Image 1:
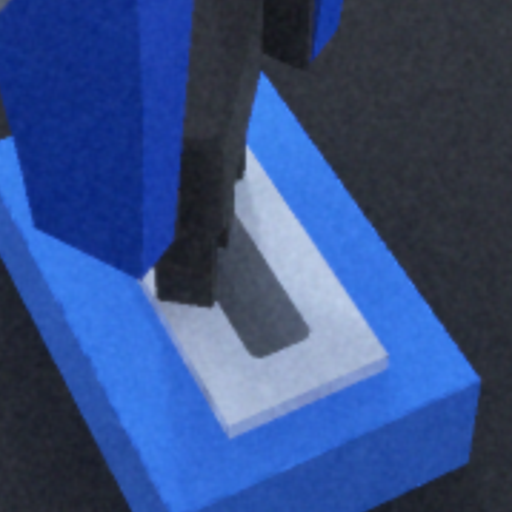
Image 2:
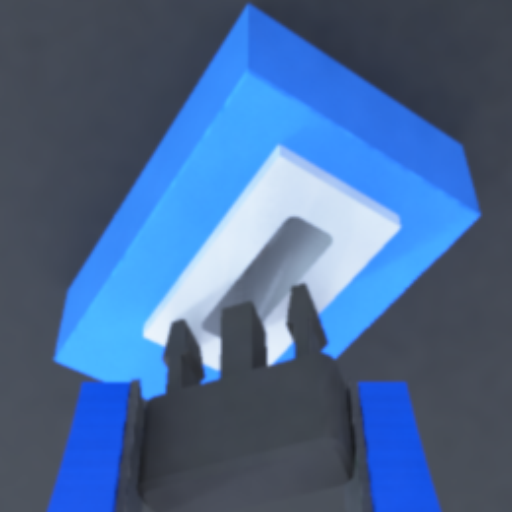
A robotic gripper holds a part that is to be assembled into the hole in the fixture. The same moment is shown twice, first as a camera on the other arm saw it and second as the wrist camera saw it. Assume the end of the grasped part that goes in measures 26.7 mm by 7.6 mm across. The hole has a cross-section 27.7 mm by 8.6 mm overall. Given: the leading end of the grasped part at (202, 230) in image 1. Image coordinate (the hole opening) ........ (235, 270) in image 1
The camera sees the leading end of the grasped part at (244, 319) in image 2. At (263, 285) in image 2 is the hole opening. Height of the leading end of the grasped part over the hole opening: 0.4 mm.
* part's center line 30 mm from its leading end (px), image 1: (202, 80)
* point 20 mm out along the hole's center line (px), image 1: (234, 171)
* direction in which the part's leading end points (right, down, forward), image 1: [-0.04, 0.70, 0.71]
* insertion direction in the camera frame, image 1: [-0.02, 0.72, 0.69]
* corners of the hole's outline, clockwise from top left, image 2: (291, 212), (337, 238), (240, 347), (197, 327)
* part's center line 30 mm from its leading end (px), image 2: (244, 454)
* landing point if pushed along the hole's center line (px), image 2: (244, 317)
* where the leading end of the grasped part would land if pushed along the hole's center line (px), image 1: (202, 232)
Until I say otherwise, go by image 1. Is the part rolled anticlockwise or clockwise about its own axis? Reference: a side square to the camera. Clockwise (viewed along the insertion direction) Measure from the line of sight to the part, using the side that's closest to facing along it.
clockwise
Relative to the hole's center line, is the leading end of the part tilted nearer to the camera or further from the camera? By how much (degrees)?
further, 1°
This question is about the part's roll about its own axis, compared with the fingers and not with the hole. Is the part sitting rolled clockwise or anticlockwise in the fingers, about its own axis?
anticlockwise
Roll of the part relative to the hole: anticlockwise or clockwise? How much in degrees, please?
clockwise, 37°
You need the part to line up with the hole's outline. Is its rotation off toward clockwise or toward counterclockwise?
It's off toward clockwise.
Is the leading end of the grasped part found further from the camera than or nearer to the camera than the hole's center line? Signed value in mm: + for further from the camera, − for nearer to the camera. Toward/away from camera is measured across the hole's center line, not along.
+6
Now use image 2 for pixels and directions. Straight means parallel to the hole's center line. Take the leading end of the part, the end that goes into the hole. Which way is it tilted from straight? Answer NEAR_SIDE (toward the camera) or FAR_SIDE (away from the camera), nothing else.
FAR_SIDE
